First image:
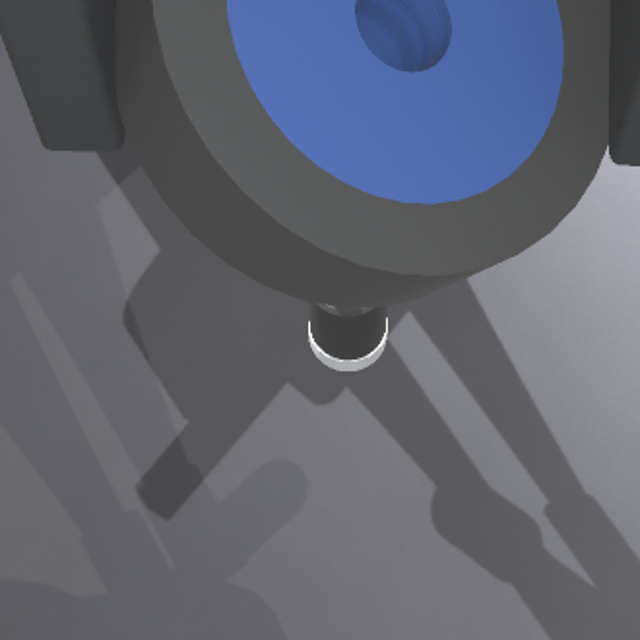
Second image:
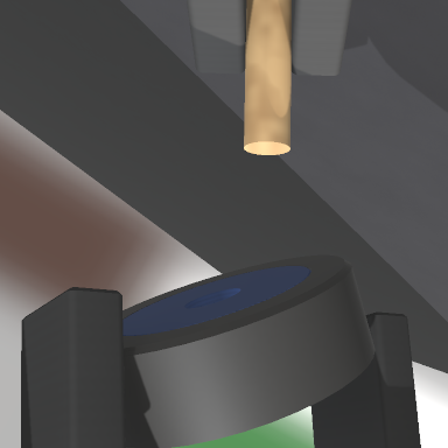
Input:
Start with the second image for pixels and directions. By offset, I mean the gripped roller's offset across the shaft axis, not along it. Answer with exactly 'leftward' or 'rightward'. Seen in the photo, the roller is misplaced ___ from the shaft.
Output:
leftward
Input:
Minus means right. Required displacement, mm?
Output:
-7 mm
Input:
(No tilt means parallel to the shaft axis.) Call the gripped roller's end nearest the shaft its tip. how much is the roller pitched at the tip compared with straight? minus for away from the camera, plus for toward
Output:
+17°
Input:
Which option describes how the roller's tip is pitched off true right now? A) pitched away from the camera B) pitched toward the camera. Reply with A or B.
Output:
B
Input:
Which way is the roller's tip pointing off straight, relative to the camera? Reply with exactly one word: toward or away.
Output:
toward
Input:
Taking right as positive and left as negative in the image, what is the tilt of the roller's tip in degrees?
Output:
-18°
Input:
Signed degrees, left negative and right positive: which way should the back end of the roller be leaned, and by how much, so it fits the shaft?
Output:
-18°
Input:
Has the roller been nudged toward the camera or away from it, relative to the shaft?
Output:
Away from it
